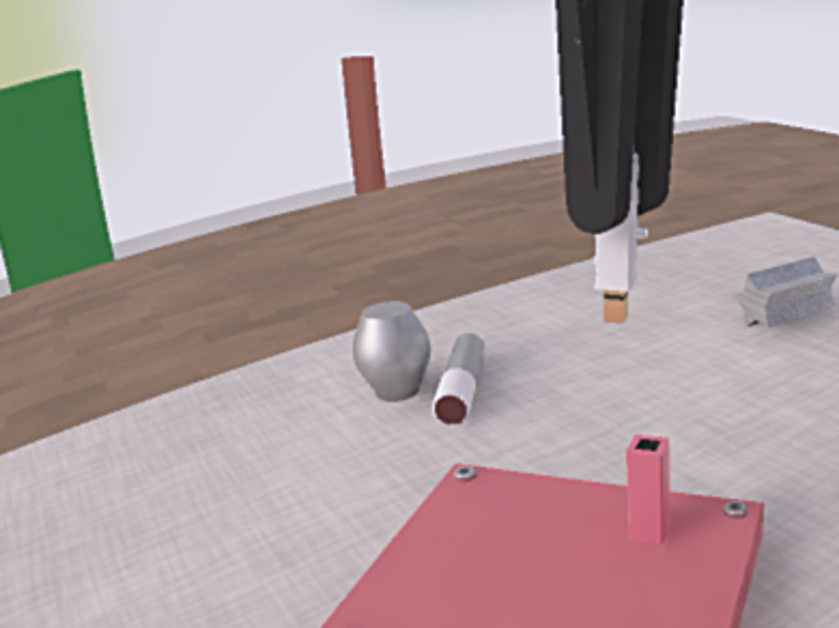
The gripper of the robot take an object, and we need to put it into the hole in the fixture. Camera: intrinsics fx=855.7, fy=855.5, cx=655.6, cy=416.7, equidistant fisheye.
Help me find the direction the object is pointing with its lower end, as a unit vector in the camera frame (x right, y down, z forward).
[-0.02, 0.87, 0.50]
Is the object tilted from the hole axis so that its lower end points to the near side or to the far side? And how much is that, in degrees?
far side, 1.7 degrees
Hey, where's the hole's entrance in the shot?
[648, 444]
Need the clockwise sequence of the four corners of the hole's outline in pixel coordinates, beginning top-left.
[640, 438], [661, 440], [656, 451], [634, 449]
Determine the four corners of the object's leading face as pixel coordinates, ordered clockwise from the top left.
[608, 314], [628, 316], [623, 324], [603, 322]
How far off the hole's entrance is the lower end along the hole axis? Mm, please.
24.2 mm
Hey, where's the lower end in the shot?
[616, 319]
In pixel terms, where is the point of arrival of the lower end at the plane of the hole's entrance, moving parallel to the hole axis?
[620, 431]
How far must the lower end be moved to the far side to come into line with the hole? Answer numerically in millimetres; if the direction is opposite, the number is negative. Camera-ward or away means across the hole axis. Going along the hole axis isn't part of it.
-5.8
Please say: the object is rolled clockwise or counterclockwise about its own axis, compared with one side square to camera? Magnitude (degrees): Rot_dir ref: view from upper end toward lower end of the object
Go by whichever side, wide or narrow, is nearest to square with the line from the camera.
Unclear from this view: somewhere between 35.0 degrees clockwise and 14.0 degrees counterclockwise. I'd look again from closer, or from another side.
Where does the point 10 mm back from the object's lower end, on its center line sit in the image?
[616, 269]
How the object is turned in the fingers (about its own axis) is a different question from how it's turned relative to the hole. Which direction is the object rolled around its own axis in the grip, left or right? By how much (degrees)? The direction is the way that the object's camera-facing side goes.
Hard to tell from this view: somewhere between 3.0 degrees left and 46.0 degrees right. I'd look again from closer, or from another side.
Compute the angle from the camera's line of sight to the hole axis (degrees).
59.7 degrees
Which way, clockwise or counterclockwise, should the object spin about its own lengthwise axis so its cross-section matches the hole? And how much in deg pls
Can't tell exactly from this view: somewhere between 29.0 degrees clockwise and 20.0 degrees counterclockwise. I'd look again from closer, or from another side.
